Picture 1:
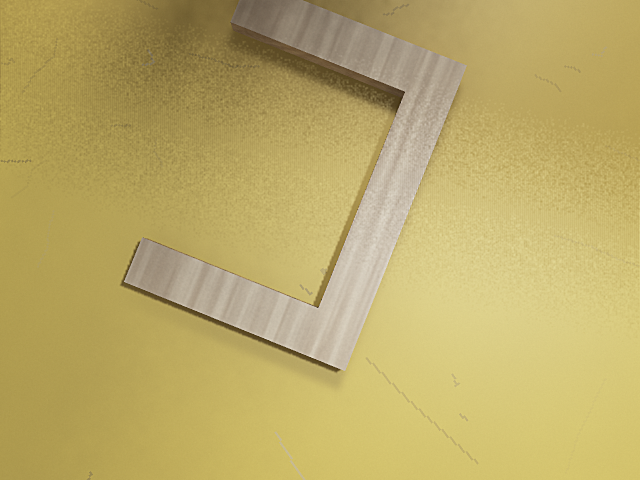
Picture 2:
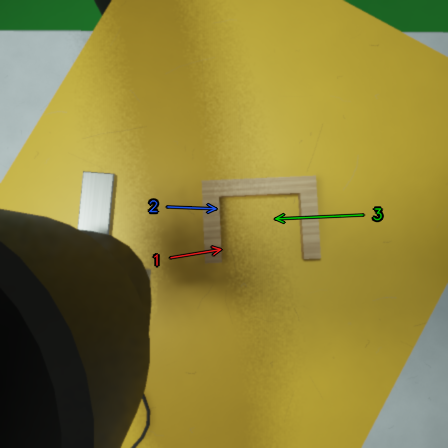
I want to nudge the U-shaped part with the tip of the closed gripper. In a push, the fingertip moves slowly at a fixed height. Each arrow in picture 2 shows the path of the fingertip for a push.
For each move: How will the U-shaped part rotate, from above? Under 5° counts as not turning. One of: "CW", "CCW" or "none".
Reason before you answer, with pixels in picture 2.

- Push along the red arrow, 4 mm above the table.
Center of mass: (259, 208)
Path: (170, 257) to (220, 249)
Looking along the push, its line passes 30 mm right of the center of mass.
Pushing on the right turns it counterclockwise.
Answer: CCW
